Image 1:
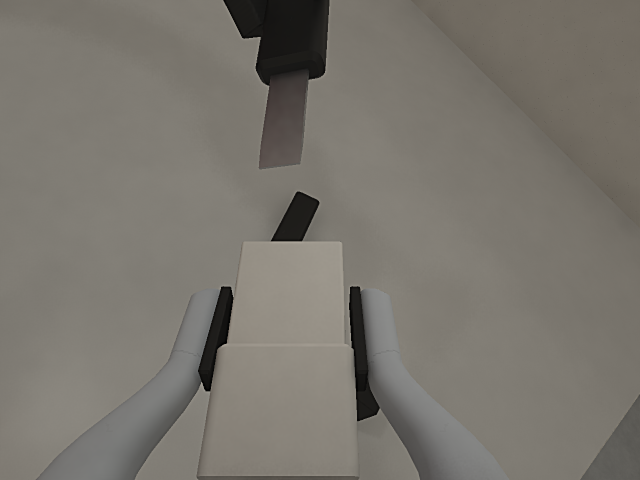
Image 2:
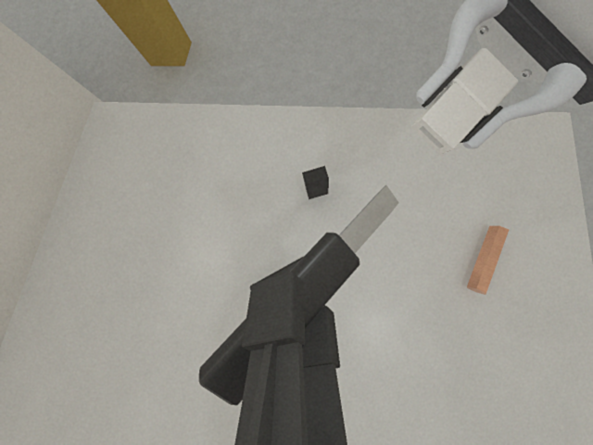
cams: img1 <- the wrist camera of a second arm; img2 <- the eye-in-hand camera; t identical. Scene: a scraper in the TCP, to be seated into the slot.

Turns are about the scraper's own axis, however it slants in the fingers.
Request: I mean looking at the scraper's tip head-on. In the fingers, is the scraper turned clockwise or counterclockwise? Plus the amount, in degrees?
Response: clockwise, 22°

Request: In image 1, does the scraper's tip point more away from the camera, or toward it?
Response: toward
